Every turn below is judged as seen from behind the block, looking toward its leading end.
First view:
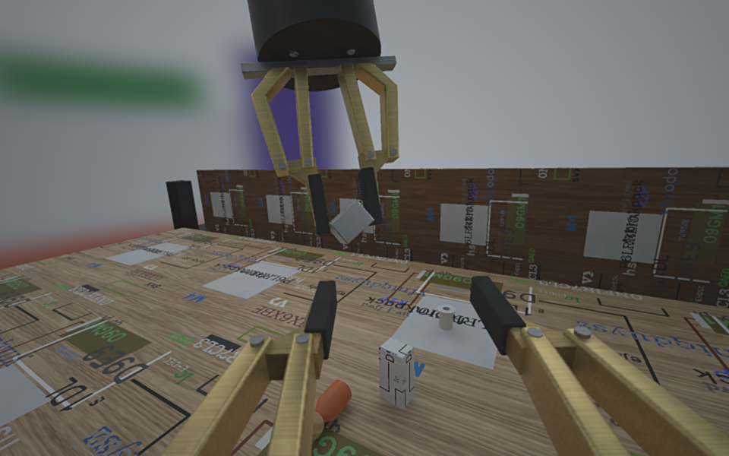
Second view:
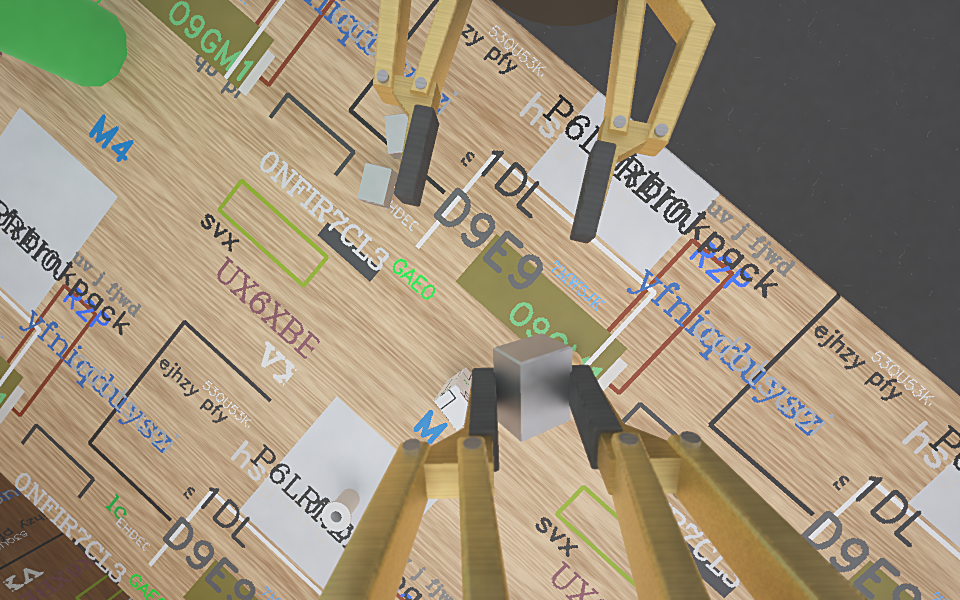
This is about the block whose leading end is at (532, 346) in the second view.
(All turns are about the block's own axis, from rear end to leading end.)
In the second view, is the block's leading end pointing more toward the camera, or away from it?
toward
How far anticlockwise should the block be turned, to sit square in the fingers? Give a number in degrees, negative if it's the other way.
31.9
